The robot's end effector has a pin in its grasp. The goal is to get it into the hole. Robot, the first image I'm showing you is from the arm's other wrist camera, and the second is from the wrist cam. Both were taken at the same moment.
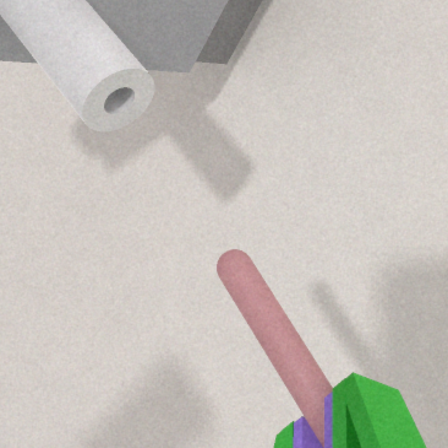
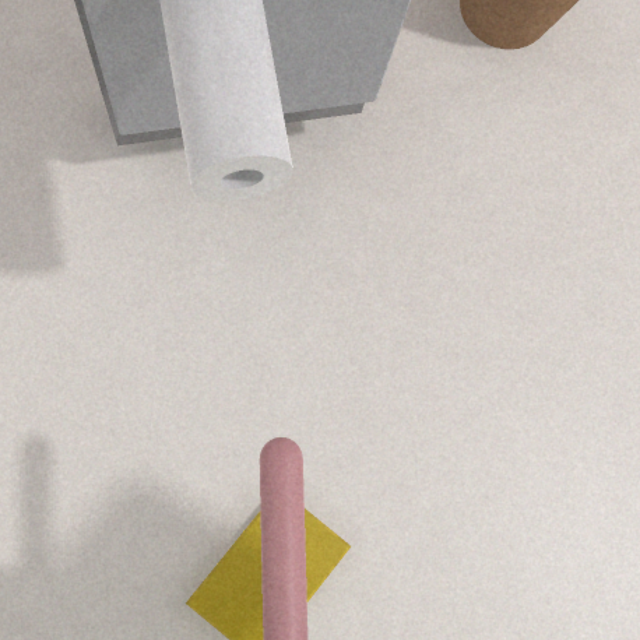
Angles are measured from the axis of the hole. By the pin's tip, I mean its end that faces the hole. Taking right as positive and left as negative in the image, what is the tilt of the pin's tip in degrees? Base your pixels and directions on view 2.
8°
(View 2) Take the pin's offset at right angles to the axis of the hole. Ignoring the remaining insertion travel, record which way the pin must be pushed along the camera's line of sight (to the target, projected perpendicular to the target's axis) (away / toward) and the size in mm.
Away, 2.4 mm
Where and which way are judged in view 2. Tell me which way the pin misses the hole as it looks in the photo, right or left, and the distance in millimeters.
Left, 0.8 millimeters
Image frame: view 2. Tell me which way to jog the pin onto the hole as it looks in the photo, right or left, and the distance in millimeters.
Right, 0.8 millimeters
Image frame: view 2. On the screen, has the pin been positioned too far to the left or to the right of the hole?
It has been positioned too far to the left.
